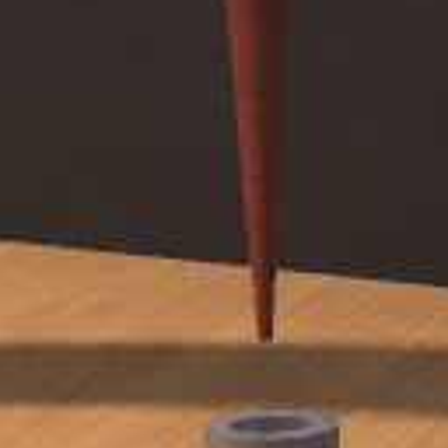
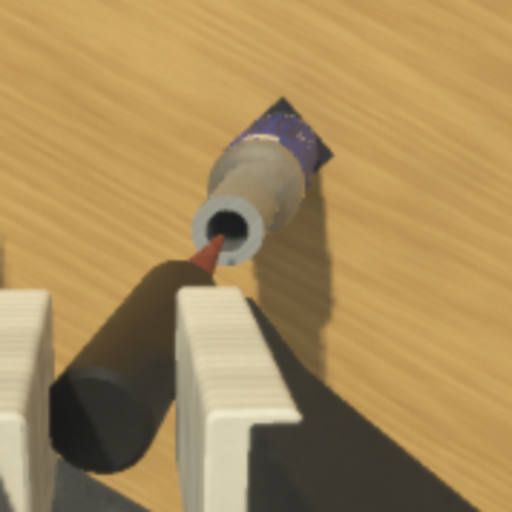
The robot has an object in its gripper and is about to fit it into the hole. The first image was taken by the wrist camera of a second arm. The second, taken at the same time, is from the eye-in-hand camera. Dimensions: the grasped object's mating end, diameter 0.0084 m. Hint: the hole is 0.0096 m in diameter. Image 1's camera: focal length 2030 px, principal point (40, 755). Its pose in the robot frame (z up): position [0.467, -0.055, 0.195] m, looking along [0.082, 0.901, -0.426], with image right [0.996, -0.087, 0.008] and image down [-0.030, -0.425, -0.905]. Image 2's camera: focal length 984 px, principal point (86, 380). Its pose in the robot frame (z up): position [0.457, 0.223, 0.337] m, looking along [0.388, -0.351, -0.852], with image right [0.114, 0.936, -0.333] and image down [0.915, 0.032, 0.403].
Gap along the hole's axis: 1.00 cm
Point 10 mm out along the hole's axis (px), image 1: (269, 339)
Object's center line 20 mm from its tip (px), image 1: (261, 160)
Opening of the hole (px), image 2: (227, 231)
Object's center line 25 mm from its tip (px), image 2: (201, 267)
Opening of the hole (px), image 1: (271, 424)
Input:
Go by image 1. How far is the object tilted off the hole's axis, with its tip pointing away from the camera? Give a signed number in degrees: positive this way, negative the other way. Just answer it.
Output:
0
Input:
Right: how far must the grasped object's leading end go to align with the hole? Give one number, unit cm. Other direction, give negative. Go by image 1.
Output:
0.05
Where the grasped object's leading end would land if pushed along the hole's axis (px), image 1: (267, 424)
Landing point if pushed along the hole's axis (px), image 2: (227, 228)
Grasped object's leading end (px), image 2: (220, 238)
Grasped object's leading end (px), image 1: (265, 339)
